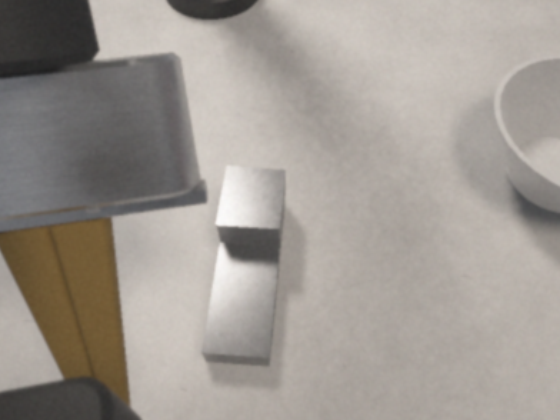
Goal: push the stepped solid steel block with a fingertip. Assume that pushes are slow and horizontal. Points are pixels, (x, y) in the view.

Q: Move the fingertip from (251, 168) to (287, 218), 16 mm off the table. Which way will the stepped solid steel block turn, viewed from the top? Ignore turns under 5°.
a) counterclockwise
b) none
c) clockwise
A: c
